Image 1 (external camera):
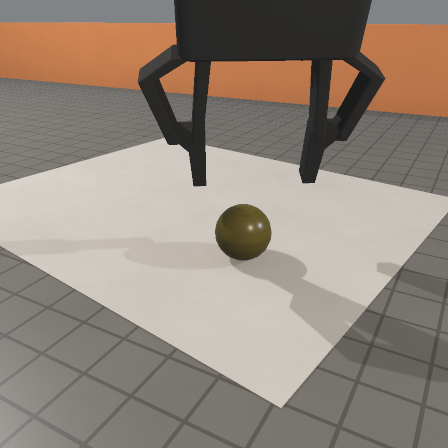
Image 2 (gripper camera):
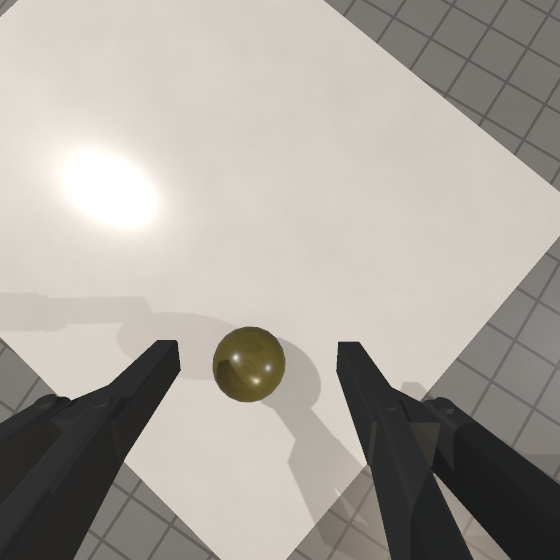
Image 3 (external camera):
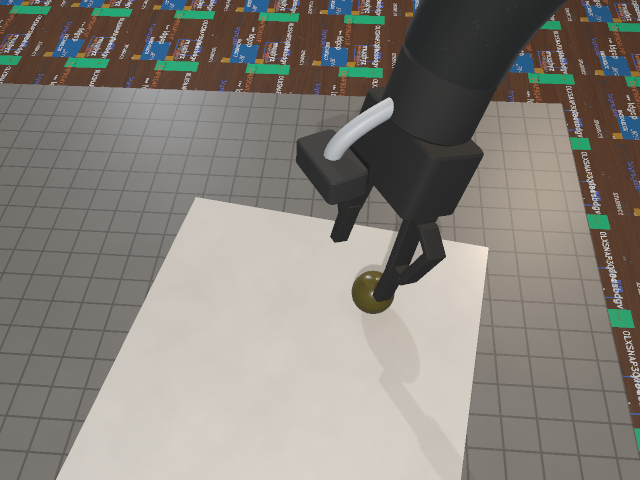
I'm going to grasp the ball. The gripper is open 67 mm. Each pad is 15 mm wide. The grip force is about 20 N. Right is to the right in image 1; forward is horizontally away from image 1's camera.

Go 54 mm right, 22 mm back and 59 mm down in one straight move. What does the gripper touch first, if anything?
The ball
